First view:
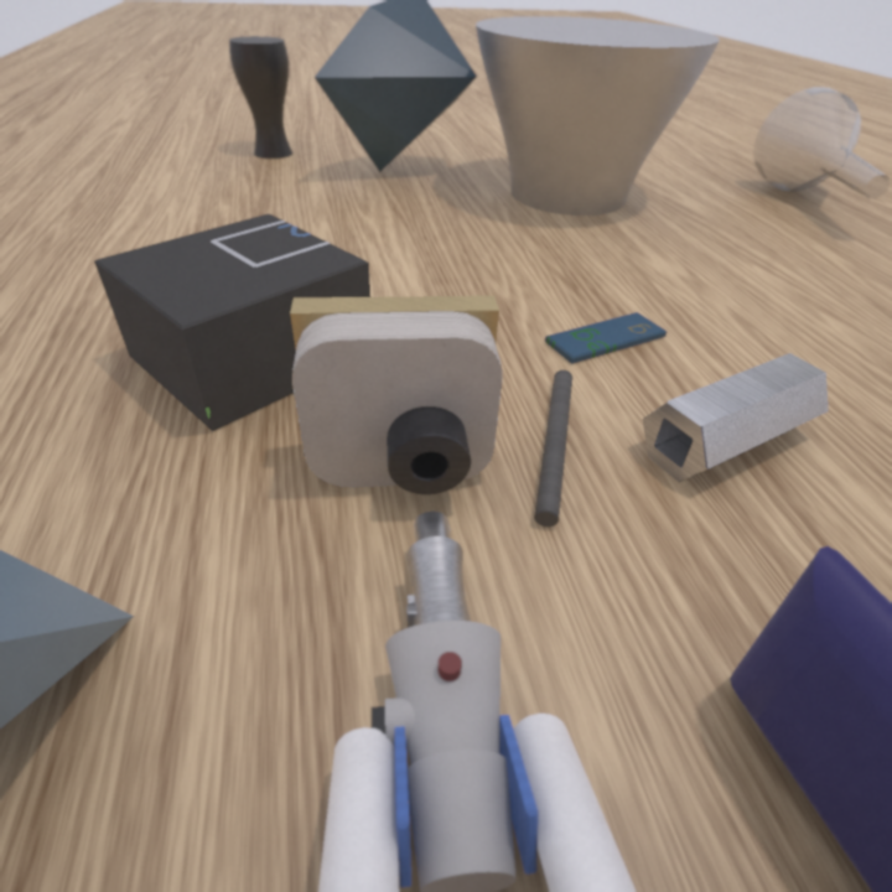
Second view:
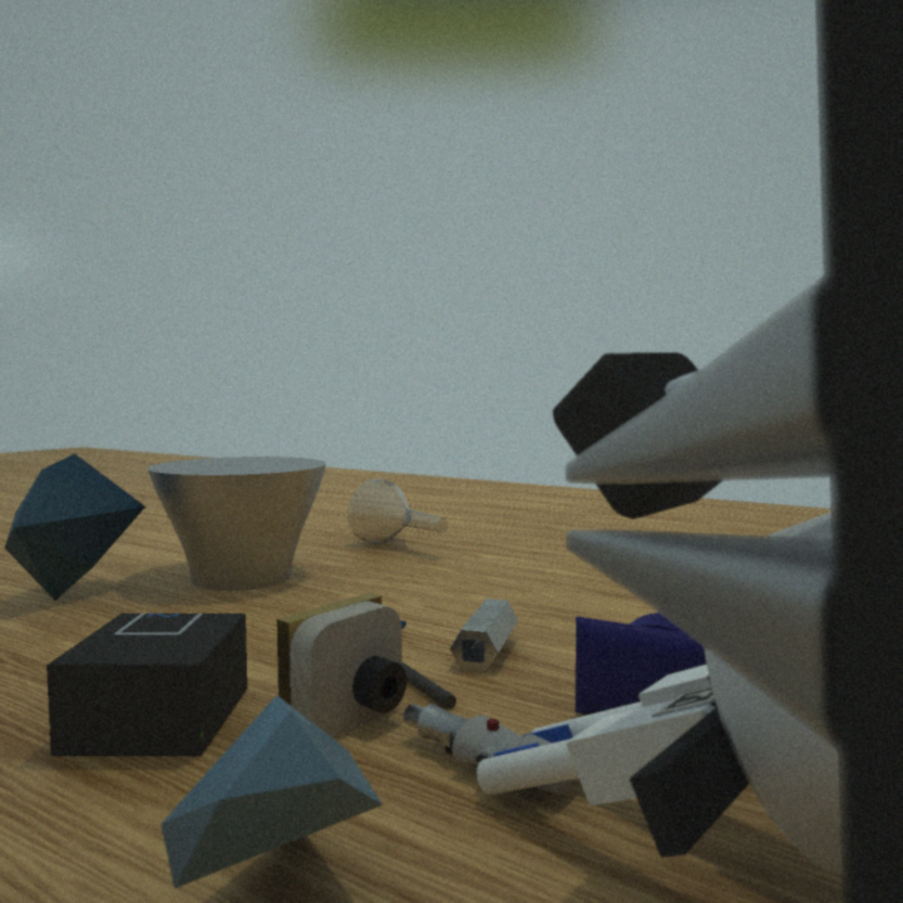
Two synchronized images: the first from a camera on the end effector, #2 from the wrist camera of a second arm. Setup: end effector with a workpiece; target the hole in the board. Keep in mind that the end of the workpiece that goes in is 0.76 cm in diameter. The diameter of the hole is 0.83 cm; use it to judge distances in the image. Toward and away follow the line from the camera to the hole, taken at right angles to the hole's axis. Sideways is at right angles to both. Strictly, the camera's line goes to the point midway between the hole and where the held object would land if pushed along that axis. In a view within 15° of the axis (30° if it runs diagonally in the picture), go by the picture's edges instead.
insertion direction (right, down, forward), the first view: [-0.09, -0.65, 0.75]
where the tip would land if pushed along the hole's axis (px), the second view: (389, 706)
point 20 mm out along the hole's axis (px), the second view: (430, 702)
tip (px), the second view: (410, 714)
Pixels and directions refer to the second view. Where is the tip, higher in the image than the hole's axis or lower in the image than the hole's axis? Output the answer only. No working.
lower
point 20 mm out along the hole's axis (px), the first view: (437, 536)
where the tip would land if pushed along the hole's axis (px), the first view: (428, 488)
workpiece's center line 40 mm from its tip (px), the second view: (500, 748)
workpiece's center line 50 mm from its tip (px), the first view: (456, 770)
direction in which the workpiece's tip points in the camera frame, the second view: [-0.76, -0.06, 0.65]
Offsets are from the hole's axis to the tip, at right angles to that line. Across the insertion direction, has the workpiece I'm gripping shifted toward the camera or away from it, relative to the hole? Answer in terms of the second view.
It has shifted away from the camera.
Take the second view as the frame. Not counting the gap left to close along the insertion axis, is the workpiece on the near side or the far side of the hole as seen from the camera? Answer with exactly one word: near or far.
far
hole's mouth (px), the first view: (429, 466)
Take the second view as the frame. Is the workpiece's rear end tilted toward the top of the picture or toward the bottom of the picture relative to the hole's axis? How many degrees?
0°
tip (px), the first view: (431, 522)
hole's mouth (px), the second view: (390, 687)
